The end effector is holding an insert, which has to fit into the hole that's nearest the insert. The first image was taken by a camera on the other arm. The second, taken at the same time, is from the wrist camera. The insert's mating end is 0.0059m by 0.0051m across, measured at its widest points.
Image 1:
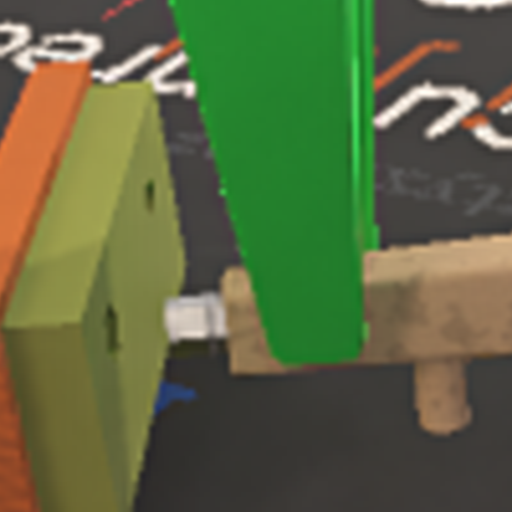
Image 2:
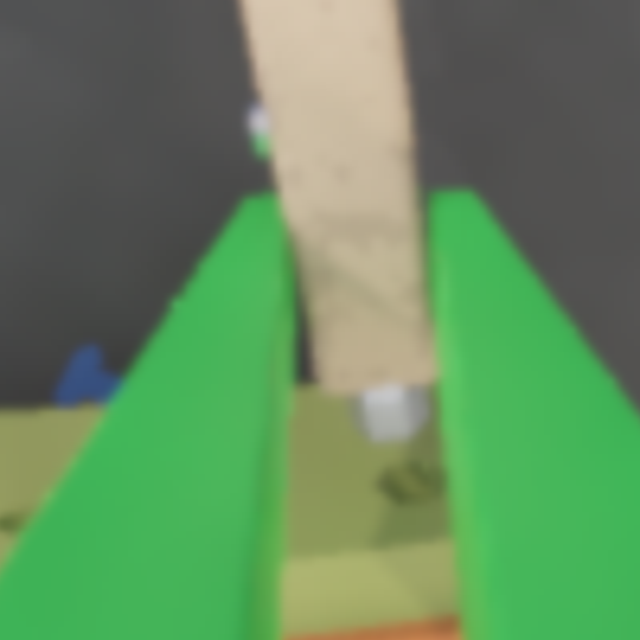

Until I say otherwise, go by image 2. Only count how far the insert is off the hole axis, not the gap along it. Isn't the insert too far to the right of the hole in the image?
No

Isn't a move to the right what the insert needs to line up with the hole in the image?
Yes

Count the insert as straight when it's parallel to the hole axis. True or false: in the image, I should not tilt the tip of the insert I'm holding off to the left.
False

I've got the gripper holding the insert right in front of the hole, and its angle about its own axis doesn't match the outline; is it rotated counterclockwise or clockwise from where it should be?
It's rotated 8° clockwise from where it should be.
